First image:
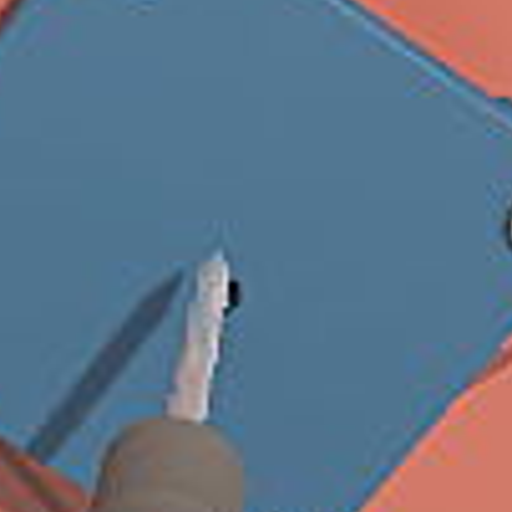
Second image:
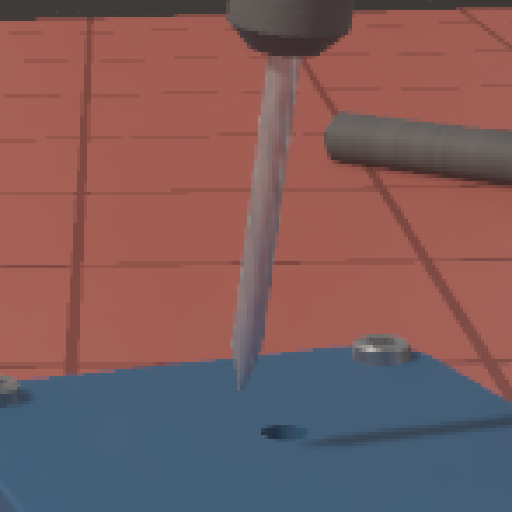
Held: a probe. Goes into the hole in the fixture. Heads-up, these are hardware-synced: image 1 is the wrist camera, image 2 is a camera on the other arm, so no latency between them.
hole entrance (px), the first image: (217,294)
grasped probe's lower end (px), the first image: (218,251)
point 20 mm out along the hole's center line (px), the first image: (221,425)
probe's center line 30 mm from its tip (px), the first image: (175,466)
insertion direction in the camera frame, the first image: [-0.01, -0.29, 0.96]
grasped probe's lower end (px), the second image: (241,389)
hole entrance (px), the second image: (284,432)
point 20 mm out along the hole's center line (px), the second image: (292,216)
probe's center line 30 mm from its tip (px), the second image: (286,44)
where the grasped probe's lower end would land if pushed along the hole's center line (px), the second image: (240,454)
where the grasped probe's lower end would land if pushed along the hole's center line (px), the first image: (217,217)
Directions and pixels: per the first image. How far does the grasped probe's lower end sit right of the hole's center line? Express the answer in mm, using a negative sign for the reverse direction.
0.2
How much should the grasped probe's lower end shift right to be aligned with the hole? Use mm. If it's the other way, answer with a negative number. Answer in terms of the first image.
-0.2
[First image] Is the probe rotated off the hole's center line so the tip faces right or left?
right
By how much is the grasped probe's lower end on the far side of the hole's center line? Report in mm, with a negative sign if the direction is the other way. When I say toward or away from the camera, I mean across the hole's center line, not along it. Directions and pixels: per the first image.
-7.5
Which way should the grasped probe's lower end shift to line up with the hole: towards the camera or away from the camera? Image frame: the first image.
away
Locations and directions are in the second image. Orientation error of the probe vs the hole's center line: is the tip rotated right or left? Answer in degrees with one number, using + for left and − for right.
5.6
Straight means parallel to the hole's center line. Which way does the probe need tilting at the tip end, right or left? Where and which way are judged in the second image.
Right
